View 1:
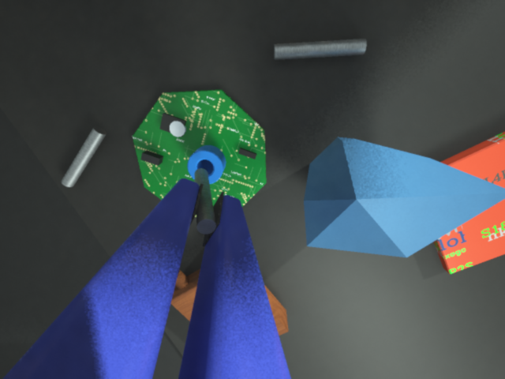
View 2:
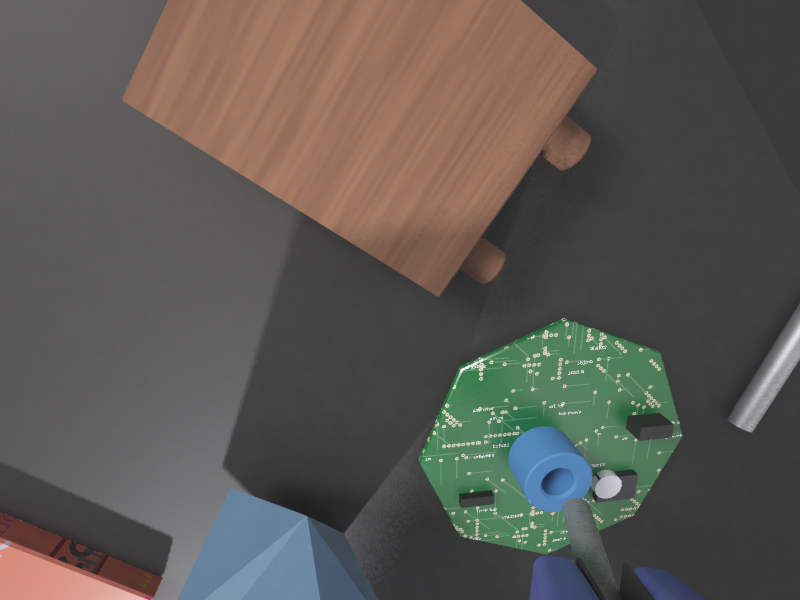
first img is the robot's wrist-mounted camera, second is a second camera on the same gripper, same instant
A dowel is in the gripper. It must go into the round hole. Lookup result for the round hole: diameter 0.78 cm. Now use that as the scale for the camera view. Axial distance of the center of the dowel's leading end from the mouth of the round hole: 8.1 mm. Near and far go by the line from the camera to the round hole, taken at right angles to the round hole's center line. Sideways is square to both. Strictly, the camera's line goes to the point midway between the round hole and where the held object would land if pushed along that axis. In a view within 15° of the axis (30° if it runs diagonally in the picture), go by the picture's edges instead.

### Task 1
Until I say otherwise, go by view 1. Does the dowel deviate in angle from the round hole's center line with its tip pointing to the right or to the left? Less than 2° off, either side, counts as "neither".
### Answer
left
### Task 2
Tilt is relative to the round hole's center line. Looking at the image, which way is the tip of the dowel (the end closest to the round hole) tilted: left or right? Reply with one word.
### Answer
left
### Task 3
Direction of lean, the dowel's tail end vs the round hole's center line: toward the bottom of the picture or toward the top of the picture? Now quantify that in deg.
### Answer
7° down
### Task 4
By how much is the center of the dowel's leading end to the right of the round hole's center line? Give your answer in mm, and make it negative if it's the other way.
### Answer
0
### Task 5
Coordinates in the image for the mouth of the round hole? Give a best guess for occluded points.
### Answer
(205, 167)
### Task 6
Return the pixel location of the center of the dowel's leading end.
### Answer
(201, 174)
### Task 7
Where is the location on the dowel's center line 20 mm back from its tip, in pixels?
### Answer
(203, 198)
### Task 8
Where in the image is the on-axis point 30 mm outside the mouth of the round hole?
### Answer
(186, 193)
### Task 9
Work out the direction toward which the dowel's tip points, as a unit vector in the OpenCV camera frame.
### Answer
[-0.22, -0.49, 0.84]
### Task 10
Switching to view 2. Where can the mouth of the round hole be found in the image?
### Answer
(559, 484)
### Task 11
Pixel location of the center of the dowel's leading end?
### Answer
(576, 509)
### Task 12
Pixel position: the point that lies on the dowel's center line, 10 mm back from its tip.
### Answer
(587, 547)
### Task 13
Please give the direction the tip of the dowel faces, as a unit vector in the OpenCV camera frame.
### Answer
[0.18, -0.27, 0.95]
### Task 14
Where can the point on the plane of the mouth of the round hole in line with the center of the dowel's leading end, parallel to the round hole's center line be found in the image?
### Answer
(558, 482)
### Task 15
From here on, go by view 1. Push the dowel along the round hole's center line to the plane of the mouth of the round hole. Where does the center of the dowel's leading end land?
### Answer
(205, 168)
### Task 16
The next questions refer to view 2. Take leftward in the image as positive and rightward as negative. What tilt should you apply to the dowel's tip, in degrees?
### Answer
13°
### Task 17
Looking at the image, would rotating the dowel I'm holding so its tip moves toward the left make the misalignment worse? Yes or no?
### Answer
No
